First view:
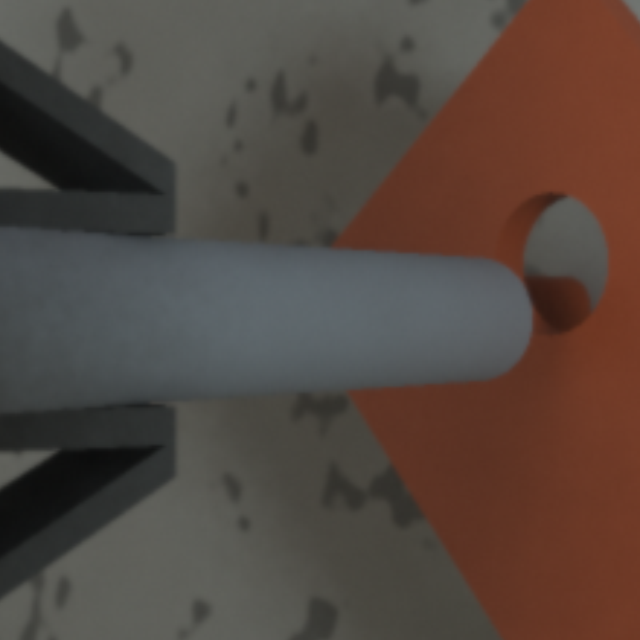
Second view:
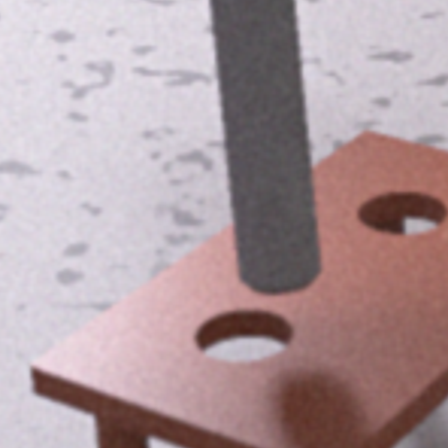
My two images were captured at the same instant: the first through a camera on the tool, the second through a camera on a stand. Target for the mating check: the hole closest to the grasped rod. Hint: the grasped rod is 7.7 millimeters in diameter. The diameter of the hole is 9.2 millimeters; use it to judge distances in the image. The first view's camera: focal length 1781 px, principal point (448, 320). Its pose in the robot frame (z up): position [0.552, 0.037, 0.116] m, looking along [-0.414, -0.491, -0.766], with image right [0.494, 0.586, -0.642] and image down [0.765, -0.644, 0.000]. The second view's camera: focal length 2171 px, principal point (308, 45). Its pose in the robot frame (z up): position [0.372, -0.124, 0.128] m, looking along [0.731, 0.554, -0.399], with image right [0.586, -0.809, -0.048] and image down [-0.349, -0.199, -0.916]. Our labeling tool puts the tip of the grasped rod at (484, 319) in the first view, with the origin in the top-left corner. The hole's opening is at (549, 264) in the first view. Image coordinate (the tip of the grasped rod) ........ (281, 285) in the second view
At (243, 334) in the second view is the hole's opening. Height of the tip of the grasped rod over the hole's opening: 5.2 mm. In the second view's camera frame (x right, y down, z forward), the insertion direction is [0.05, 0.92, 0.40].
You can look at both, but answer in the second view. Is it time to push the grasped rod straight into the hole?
Not yet. Tilt the grasped rod's back end 2 deg right and 12 deg towards the camera, pivoting on its tip. Shift the grasped rod 3.7 mm left. Then slide it straight in.
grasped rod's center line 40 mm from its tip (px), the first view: (61, 320)
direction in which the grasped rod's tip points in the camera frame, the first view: [0.47, 0.00, 0.88]
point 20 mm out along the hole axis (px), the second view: (230, 138)
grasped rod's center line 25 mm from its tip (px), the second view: (254, 15)
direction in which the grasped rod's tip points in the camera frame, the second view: [0.10, 0.97, 0.21]
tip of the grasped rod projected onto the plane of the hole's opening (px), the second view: (284, 334)
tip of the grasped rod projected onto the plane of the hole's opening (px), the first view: (534, 319)

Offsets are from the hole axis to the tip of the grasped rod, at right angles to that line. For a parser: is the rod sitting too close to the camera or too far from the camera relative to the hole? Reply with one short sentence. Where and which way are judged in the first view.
It is too far from the camera.
